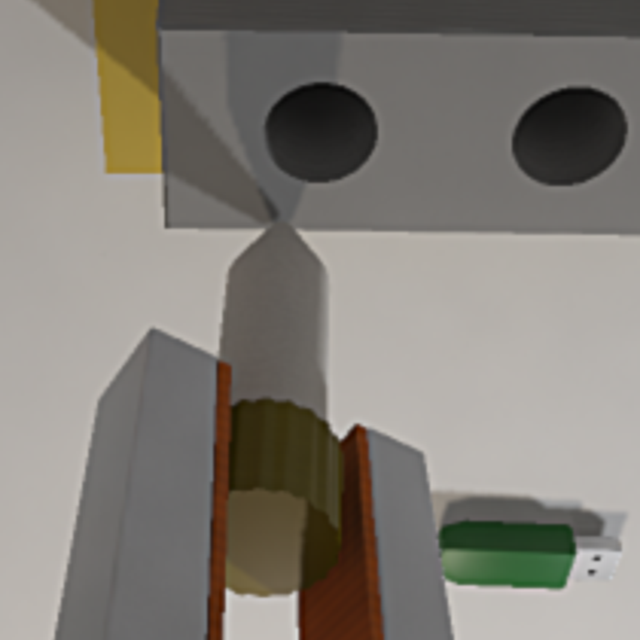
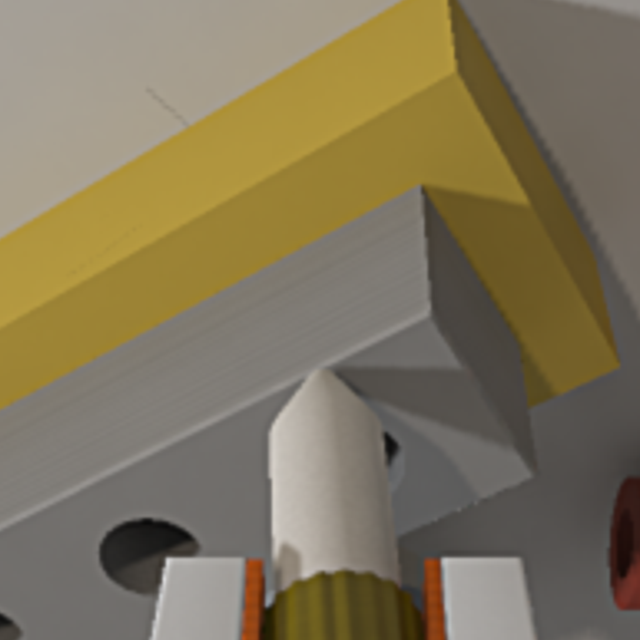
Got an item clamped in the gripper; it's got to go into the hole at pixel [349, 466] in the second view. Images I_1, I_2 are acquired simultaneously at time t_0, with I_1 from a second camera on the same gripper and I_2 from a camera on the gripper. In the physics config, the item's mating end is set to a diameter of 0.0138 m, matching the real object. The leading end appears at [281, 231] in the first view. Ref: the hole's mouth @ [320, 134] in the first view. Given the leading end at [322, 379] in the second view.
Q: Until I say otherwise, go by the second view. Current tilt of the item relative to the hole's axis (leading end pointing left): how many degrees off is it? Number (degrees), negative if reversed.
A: +3.1
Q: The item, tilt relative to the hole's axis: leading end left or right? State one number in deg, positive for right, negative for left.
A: -3.1
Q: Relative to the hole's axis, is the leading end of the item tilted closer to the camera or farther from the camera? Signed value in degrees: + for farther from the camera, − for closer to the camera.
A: 0.0
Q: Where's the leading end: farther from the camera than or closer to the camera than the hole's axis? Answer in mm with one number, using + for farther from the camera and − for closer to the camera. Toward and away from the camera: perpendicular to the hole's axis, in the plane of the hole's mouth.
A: -15
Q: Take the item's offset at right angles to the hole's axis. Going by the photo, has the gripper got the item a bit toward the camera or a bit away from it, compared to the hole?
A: A bit toward the camera, 15 mm.
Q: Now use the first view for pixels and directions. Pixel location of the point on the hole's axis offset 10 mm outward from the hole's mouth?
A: [323, 176]
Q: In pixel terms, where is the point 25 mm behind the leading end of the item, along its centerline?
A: [274, 343]
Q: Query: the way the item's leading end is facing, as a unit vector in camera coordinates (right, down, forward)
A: [0.05, -0.68, 0.73]
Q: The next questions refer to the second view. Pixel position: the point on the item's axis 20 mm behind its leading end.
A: [329, 478]
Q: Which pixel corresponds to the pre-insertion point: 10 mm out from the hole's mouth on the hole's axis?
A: [349, 513]
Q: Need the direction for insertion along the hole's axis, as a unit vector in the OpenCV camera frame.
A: [0.00, -0.71, 0.71]
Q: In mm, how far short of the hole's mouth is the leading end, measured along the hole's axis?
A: 1 mm
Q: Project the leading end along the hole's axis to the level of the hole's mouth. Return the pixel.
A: [322, 373]
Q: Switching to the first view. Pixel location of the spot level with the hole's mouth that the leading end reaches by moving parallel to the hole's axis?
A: [281, 226]
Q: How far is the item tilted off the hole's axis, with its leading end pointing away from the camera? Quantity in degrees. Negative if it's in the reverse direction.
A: +1.8
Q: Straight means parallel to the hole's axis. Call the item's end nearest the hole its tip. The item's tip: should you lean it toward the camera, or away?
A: toward
